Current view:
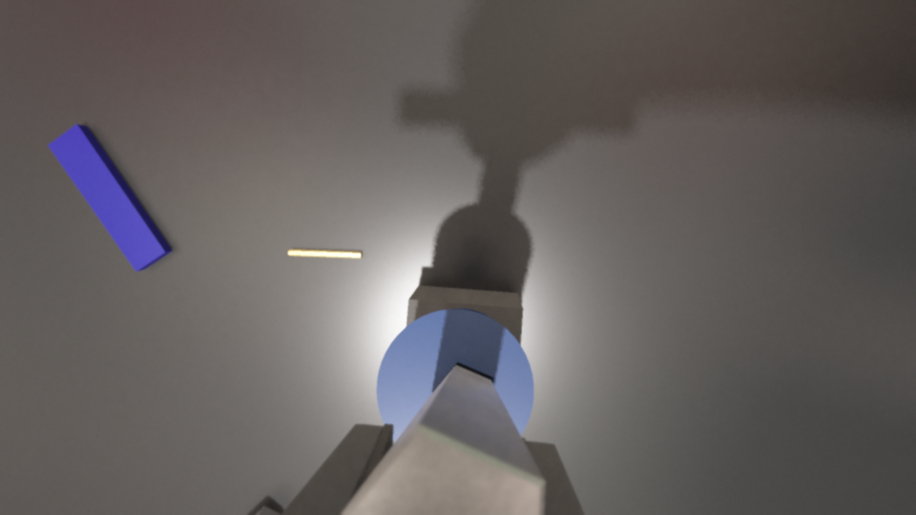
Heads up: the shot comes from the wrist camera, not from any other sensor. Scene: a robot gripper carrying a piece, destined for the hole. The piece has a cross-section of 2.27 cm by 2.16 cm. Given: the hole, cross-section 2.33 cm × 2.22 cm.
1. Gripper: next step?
Tilt the piece's back end 5° toward the bottom of the picture, pivoting on its tip. Shift the piece 1 mm right and 1 mm toward the top of the picture. Then slide it straight in.
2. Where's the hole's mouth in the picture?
(465, 395)
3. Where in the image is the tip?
(463, 397)
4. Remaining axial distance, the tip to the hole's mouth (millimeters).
Can't tell exactly when looking along the axis: roughly 0 to 4 mm. A side view would settle it.
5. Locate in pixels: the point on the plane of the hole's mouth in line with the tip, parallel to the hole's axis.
(463, 397)
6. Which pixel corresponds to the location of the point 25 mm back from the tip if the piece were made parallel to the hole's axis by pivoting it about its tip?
(461, 415)
